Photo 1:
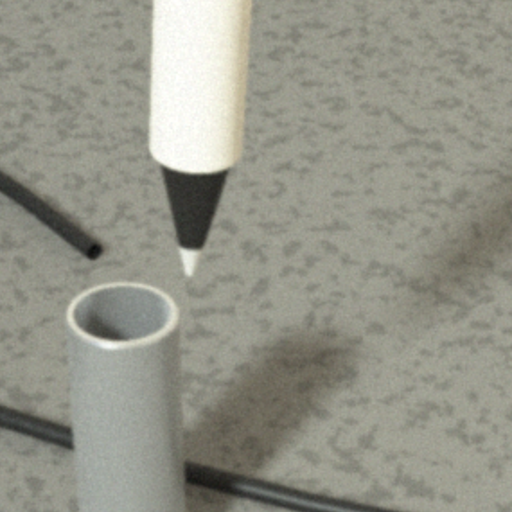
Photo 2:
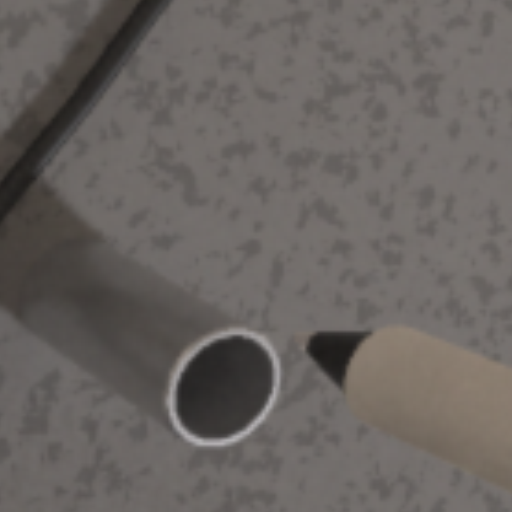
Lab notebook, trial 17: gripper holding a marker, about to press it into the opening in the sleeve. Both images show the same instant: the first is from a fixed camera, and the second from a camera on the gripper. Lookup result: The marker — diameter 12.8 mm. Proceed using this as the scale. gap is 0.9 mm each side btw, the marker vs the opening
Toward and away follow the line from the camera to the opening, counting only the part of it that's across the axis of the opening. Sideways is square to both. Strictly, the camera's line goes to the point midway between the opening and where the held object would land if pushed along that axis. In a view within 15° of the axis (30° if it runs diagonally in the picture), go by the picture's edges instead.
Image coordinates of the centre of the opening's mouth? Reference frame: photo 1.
[122, 313]

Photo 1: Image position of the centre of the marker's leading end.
[190, 273]

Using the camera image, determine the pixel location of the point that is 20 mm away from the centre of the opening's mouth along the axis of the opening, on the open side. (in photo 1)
[116, 197]

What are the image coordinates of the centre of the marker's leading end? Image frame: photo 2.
[297, 335]

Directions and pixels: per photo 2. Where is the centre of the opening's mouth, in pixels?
[225, 388]

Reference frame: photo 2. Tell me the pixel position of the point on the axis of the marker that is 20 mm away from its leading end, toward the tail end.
[384, 374]

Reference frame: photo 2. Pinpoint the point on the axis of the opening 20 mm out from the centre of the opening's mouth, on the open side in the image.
[303, 437]

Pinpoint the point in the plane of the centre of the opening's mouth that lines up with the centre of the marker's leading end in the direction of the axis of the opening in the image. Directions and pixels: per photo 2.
[264, 317]

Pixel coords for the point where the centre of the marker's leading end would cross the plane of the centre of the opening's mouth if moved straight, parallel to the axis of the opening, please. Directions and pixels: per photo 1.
[191, 322]

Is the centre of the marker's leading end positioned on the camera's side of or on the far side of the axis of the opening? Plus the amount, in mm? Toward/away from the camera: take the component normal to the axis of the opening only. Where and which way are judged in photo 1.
3.0 mm to the camera's side

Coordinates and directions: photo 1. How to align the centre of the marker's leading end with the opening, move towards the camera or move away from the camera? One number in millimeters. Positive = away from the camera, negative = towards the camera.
3.0

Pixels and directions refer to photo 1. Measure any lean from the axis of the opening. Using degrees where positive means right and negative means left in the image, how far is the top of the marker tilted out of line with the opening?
3°

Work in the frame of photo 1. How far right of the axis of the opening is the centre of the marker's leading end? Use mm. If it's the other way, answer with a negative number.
10.2
